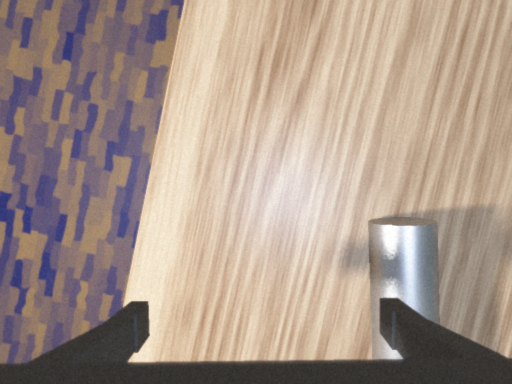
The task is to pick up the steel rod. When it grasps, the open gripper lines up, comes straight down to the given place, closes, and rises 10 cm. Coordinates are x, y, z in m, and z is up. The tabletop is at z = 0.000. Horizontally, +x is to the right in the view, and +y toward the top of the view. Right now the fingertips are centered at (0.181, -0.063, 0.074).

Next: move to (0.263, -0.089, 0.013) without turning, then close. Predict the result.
It's held firmly, and lifts cleanly.

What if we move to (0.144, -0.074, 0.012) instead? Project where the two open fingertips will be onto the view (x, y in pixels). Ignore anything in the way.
(121, 293) and (282, 291)

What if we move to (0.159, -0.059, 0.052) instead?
(119, 290) and (319, 287)

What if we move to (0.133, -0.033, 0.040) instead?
(76, 233) and (264, 230)

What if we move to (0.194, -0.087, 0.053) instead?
(190, 348) and (390, 346)

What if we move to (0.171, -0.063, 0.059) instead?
(137, 305) and (346, 302)

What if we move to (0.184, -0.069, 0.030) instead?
(180, 296) and (358, 293)

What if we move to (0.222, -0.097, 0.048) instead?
(248, 365) and (444, 363)
